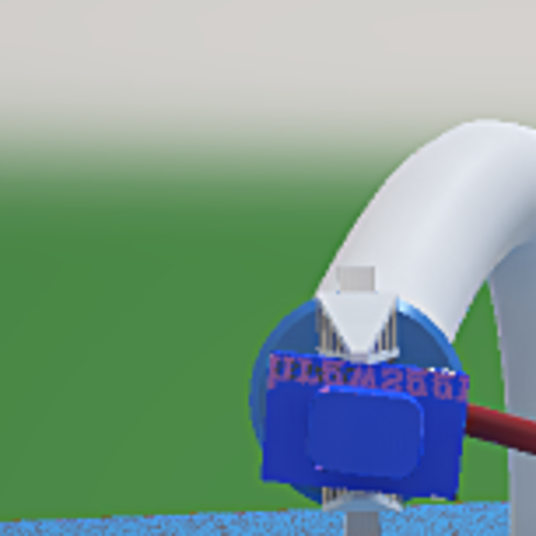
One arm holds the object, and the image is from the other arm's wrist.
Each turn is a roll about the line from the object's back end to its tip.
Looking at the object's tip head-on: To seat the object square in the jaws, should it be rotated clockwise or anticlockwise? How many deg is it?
Anticlockwise, 6°
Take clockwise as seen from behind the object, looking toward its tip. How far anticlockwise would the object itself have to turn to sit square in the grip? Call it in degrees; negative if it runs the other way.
-6
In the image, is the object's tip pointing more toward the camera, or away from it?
Toward
